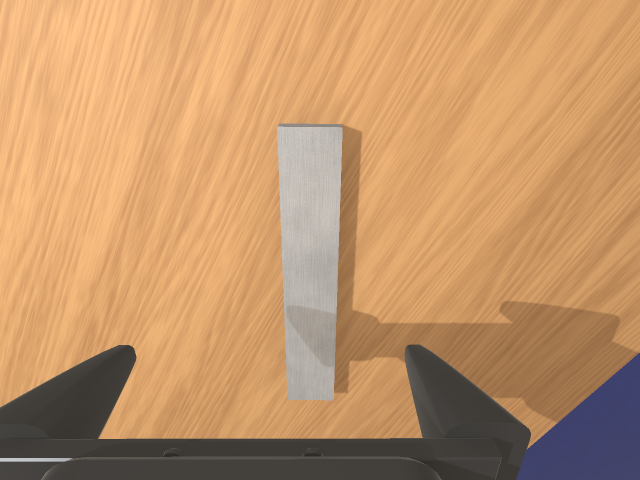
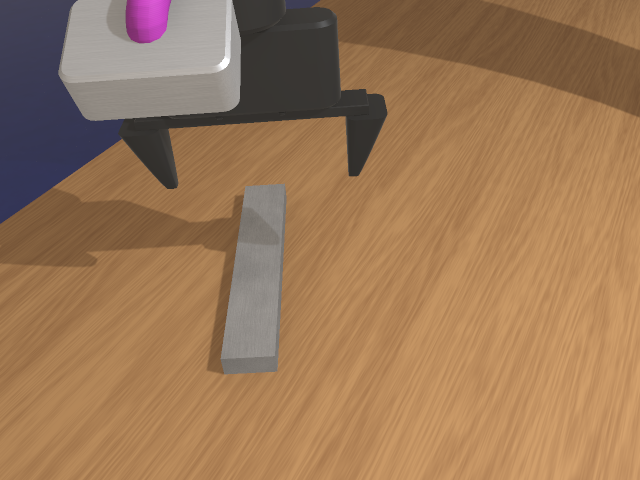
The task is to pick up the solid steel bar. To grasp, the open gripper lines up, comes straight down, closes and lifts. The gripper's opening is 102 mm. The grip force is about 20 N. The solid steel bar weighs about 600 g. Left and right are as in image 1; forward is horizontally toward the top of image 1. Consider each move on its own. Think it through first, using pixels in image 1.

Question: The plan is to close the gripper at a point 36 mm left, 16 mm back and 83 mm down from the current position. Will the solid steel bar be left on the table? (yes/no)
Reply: Open fingertips: [145, 279] and [313, 278]
Their height above the table: 4 mm
Way in: a finger hits the solid steel bar at [321, 284].
Answer: yes

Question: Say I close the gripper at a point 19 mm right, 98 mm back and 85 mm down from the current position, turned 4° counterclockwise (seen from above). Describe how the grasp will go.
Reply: Open fingertips: [247, 382] and [392, 374]
Their height above the table: 2 mm
Way in: clear.
The fingers overlap it by 11 mm from their tips.
Width at the pads: 32 mm
Once gripped, the pads press on it head-on.
Weight: about 600 g
Center of mass: [310, 281], 82 mm horizontally from the middle of where it's gripped
That's more twist than the pads can resist.
Answer: It swings in the fingers, since they grip too far from its center of mass.

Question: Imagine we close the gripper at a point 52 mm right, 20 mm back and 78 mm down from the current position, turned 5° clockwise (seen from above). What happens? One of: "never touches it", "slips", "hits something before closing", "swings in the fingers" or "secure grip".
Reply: Open fingertips: [290, 281] and [458, 295]
Their height above the table: 9 mm
Way in: a finger hits the solid steel bar at [288, 288].
Answer: hits something before closing

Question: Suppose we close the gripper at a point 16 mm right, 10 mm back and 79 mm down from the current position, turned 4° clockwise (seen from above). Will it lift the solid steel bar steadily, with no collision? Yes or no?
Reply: Open fingertips: [227, 267] and [400, 278]
Their height above the table: 8 mm
Way in: clear.
The fingers overlap it by 6 mm from their tips.
Width at the pads: 31 mm
Once gripped, the pads press on it head-on.
Weight: about 600 g
Center of mass: [310, 281], 7 mm horizontally from the middle of where it's gripped
The pads can hold that.
Answer: Yes

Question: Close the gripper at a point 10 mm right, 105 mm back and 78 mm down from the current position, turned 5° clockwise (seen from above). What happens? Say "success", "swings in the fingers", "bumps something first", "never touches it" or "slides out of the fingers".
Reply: Open fingertips: [232, 388] and [379, 398]
Their height above the table: 9 mm
Way in: clear.
The fingers overlap it by 4 mm from their tips.
Width at the pads: 31 mm
Once gripped, the pads press on it head-on.
Weight: about 600 g
Center of mass: [310, 281], 88 mm horizontally from the middle of where it's gripped
That's more twist than the pads can resist.
Answer: swings in the fingers

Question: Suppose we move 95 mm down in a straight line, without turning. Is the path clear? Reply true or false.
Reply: Path of the gripper's tip: [270, 352] to [289, 246]
Height above the table: 87 mm to -8 mm
After 87 mm, a finger hits the table at [194, 248].
Answer: false

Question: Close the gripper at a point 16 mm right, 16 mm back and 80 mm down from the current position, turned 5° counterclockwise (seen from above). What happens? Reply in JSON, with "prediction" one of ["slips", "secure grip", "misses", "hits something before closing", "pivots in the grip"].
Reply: Open fingertips: [231, 287] and [400, 273]
Their height above the table: 7 mm
Way in: clear.
The fingers overlap it by 7 mm from their tips.
Width at the pads: 32 mm
Once gripped, the pads press on it about 5° from head-on.
Weight: about 600 g
Center of mass: [310, 281], 1 mm horizontally from the middle of where it's gripped
The pads can hold that.
Answer: {"prediction": "secure grip"}
